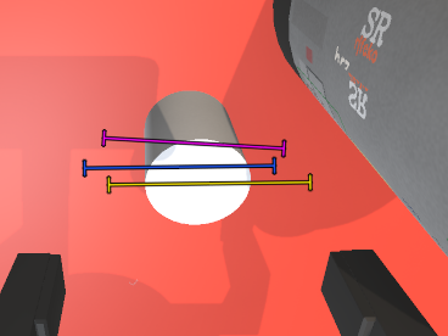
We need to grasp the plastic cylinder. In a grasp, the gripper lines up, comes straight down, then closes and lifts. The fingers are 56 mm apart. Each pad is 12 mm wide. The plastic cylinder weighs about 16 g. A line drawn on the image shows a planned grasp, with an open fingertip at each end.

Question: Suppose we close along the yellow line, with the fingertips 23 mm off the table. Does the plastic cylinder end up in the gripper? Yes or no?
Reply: Yes
